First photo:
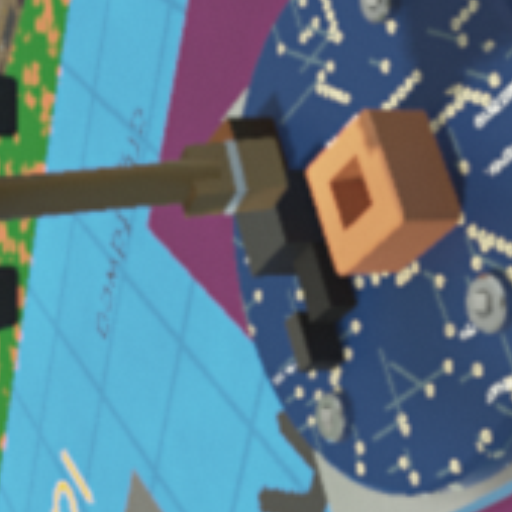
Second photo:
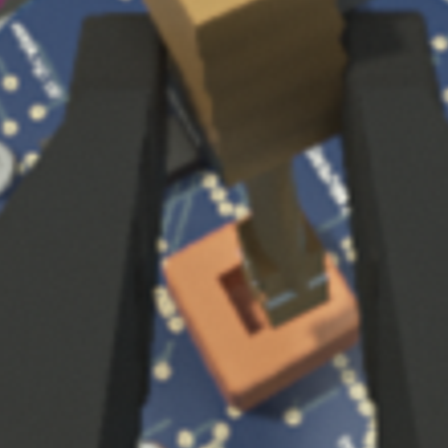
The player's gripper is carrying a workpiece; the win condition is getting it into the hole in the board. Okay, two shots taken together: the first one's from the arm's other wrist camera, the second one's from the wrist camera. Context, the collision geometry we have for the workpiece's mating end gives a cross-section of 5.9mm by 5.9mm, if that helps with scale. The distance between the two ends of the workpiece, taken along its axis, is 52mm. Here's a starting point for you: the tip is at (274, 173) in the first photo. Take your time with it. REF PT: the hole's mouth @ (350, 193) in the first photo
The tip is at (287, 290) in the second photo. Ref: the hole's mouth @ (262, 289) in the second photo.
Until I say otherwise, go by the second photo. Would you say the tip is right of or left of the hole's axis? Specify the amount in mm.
2 mm right
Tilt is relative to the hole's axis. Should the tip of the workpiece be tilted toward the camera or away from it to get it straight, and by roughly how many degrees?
Away from the camera, 10°
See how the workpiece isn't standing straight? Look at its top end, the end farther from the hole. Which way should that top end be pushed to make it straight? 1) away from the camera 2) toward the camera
2
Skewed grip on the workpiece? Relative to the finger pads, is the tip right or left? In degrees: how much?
5 degrees right
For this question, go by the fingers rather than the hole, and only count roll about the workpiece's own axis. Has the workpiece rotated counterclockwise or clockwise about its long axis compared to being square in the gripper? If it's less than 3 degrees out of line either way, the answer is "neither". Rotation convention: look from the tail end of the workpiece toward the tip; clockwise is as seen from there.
Counterclockwise
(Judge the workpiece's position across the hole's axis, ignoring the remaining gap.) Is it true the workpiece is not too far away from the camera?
Yes
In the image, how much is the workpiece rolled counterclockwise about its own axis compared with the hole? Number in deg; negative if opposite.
-3
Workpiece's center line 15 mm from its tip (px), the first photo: (141, 186)
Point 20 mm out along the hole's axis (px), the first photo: (194, 194)
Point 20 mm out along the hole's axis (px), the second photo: (262, 223)
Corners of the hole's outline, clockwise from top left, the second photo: (215, 276), (275, 242), (310, 302), (249, 337)
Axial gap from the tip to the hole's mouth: 12 mm
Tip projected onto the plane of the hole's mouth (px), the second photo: (286, 327)
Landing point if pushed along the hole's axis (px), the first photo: (368, 173)
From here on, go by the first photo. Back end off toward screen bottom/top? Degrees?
Toward screen bottom, 5°
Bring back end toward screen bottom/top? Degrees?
Toward screen top, 5°
